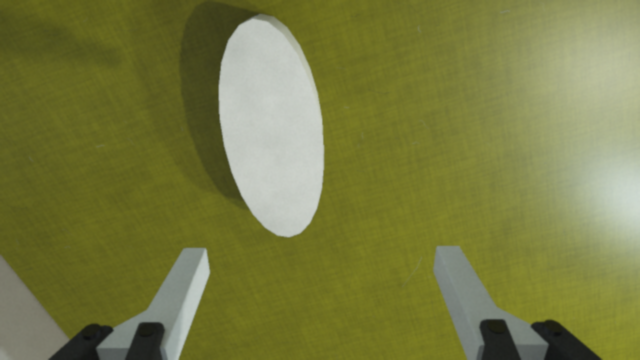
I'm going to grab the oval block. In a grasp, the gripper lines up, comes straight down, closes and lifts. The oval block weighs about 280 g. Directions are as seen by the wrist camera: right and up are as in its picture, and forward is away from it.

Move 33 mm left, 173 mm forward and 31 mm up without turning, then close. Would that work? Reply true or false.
true

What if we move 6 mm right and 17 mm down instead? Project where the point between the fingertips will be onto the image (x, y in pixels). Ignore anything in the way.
[339, 307]

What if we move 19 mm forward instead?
[321, 251]
